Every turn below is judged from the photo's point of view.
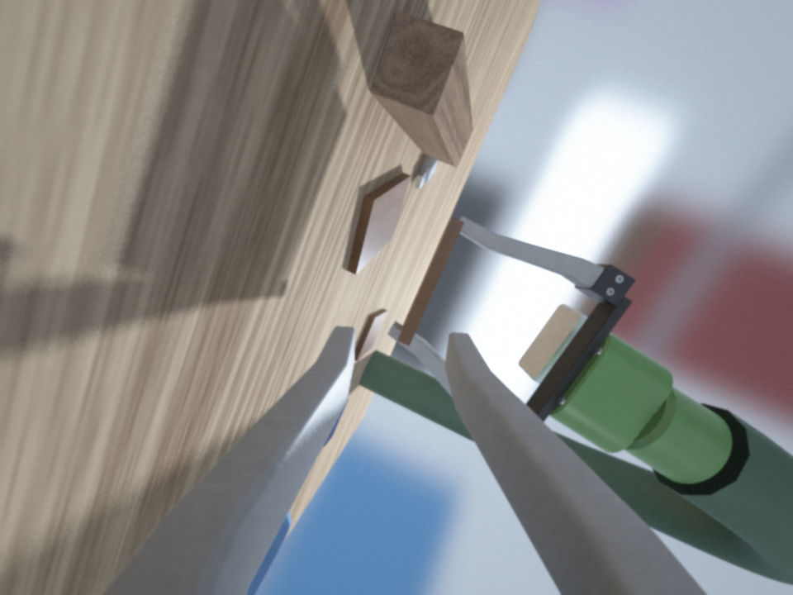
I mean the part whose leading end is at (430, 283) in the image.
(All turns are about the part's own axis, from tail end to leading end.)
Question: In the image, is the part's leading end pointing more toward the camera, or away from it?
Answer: Toward
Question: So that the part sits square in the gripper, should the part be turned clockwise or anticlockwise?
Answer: Clockwise
